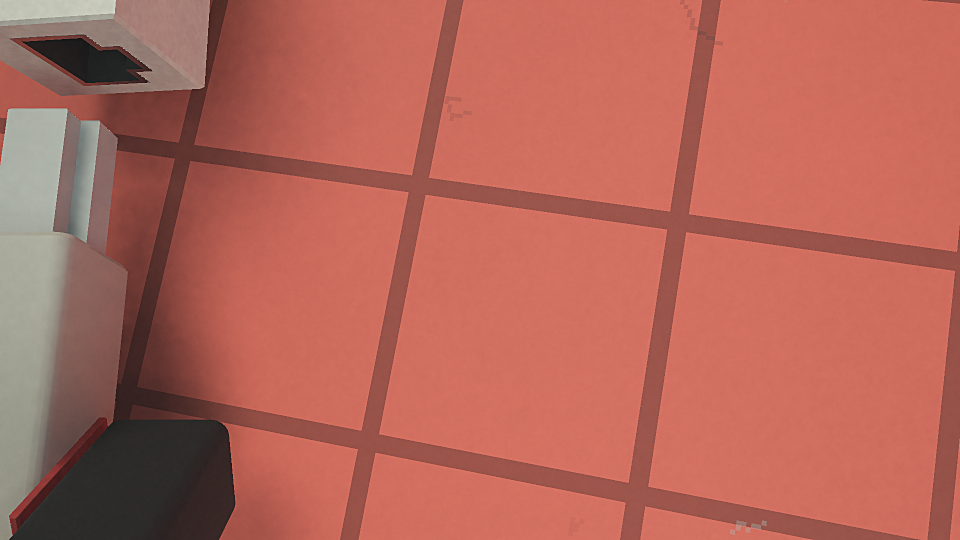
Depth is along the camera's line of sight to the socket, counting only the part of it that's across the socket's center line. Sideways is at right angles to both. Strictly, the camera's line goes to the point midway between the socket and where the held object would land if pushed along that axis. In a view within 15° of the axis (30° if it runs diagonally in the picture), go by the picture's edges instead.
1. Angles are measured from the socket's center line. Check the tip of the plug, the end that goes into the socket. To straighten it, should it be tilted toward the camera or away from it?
Toward the camera

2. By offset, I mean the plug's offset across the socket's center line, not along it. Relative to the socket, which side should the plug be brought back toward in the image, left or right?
Right

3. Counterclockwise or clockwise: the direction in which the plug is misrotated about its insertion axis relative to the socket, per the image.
clockwise

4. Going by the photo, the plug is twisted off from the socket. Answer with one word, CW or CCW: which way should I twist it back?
CCW

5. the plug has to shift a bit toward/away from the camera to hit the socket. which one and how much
toward, 3.1 mm

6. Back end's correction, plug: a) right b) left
a

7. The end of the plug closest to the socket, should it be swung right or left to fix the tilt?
It should be swung left.

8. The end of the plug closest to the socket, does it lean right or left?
It leans right.
